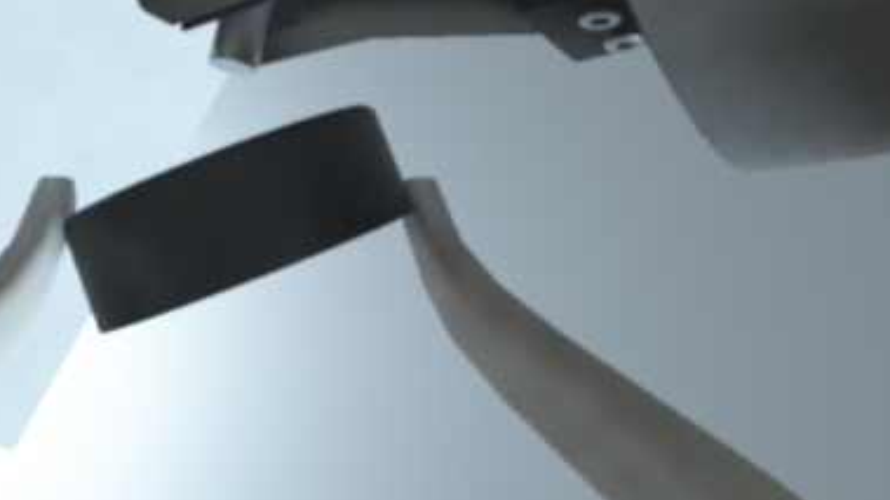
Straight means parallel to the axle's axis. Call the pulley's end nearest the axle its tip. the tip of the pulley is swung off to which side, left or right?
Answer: left
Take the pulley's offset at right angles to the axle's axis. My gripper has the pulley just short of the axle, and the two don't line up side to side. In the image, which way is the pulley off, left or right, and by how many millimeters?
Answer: Right, 1.3 mm
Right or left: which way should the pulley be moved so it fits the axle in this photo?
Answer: left
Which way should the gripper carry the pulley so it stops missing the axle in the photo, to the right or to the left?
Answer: It should carry it to the left.
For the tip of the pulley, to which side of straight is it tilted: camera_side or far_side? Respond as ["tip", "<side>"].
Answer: ["tip", "camera_side"]
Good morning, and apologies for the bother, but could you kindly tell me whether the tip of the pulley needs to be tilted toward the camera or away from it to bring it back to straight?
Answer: Away
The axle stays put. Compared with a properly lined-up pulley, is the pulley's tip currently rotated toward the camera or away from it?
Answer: The tip is rotated 4° toward the camera.
